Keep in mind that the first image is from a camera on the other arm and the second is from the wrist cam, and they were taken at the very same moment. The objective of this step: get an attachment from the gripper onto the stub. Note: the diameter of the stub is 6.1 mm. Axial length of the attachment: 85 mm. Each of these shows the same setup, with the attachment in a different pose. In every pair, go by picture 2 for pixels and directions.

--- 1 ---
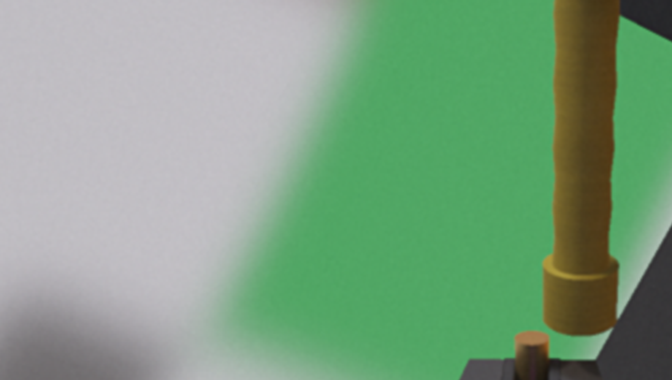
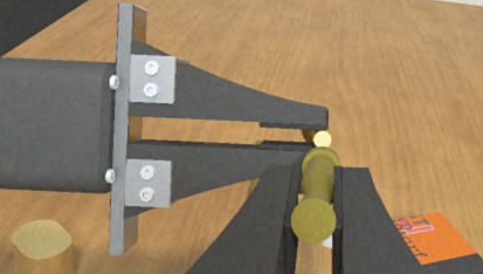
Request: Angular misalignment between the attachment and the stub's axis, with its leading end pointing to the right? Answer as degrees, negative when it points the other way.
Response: 6
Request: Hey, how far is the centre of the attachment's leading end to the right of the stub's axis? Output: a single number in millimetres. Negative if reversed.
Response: -0.5
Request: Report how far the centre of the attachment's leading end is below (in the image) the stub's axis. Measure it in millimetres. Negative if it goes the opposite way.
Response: 8.3
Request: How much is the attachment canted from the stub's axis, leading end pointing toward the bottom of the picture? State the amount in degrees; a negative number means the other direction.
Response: 0
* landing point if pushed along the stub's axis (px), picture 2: (321, 163)
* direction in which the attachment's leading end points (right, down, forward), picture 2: [0.02, -0.01, 1.00]

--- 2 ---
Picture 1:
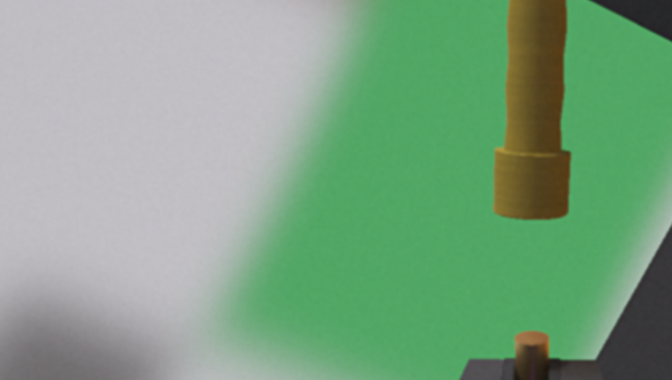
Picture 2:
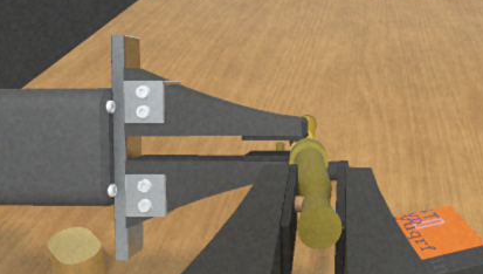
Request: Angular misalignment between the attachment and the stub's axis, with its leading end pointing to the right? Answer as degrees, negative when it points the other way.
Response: -3
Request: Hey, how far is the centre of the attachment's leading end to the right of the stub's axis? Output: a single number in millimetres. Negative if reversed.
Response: 4.4
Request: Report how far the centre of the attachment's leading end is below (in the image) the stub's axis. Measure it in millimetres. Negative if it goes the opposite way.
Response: -0.3
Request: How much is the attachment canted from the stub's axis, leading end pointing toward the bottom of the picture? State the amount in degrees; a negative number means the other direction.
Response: -2
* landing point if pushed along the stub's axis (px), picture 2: (309, 149)
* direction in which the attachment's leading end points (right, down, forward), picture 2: [-0.05, -0.06, 1.00]
